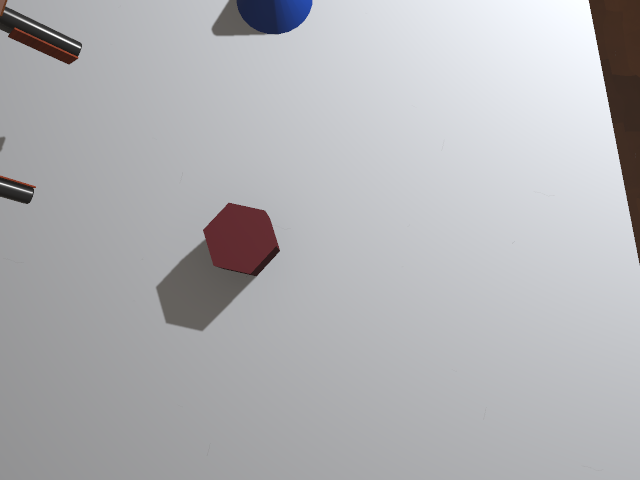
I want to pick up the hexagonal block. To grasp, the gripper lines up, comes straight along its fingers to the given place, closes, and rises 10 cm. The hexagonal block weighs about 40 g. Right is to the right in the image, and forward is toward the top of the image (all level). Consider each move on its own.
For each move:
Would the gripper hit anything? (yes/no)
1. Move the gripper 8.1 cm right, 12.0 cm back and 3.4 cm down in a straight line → yes
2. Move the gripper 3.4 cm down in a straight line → no
